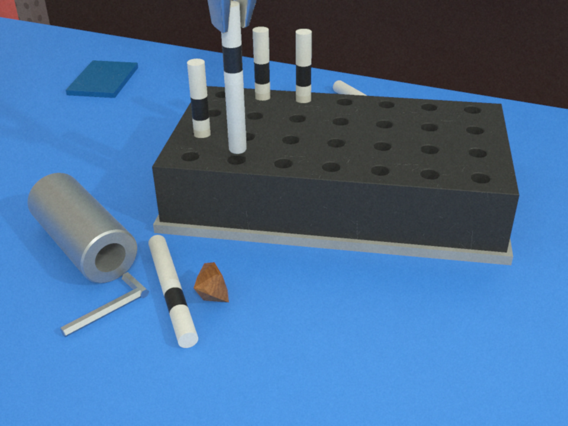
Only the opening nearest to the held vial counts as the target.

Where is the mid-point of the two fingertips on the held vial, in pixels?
(230, 26)
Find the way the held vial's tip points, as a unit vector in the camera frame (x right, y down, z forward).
[0.01, 0.81, 0.58]
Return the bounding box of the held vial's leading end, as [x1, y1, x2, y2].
[229, 145, 245, 153]
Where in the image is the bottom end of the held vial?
(237, 149)
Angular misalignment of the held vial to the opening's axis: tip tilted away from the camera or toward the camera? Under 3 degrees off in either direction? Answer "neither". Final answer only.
neither
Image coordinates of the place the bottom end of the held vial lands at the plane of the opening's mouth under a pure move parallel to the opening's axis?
(238, 159)
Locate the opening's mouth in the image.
(236, 159)
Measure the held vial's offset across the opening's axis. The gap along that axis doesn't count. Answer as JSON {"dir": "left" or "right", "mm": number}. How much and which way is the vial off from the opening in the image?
{"dir": "right", "mm": 1}
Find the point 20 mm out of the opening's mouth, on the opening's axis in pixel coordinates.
(234, 131)
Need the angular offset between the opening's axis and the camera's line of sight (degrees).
59 degrees
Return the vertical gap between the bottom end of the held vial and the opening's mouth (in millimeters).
7 mm
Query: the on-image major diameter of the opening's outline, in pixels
18 px
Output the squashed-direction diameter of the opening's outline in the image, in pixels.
9 px
